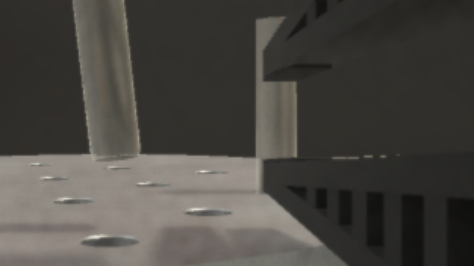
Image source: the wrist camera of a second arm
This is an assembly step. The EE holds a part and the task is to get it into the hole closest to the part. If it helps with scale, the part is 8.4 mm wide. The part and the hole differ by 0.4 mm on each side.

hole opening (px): (109, 240)
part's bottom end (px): (116, 158)
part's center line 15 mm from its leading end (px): (106, 69)
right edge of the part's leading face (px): (138, 155)
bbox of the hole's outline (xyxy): [80, 235, 139, 246]
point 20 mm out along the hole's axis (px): (106, 112)
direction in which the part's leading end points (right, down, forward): [0.12, 0.99, 0.11]
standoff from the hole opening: 0.0119 m
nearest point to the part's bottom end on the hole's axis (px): (107, 164)

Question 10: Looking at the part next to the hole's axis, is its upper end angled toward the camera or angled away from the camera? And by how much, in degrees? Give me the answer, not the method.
1° toward

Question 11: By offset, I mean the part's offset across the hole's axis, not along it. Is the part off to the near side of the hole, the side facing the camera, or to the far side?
far

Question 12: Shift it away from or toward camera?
Toward

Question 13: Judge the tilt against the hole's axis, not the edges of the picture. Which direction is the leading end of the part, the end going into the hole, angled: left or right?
right
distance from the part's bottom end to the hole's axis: 0.0111 m
